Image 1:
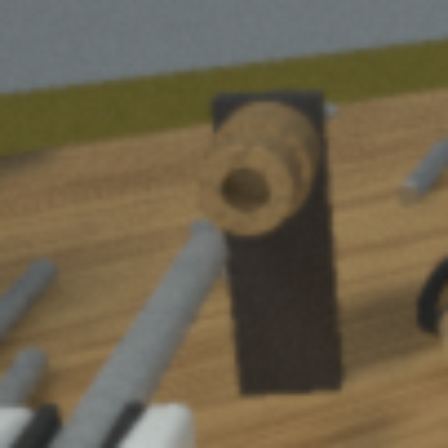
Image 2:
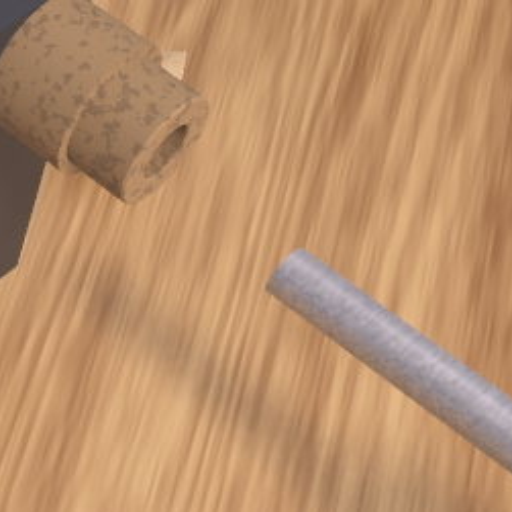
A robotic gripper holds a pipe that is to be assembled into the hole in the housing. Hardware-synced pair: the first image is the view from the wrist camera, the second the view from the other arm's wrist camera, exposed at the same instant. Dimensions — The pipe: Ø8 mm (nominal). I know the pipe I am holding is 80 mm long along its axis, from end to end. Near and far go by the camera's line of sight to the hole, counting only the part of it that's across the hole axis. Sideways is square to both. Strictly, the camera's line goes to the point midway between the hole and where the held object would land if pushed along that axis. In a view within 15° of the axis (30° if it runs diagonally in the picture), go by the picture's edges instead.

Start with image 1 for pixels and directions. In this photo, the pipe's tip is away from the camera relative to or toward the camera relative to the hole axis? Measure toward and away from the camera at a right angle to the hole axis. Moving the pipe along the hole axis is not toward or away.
away
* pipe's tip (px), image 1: (206, 253)
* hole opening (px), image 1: (245, 191)
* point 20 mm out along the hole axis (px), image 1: (224, 226)
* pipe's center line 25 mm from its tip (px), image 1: (170, 312)
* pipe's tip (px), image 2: (283, 269)
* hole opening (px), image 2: (166, 153)
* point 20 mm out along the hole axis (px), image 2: (266, 225)
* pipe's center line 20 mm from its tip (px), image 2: (392, 348)
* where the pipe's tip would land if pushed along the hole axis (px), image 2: (152, 173)
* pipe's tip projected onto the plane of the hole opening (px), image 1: (235, 205)
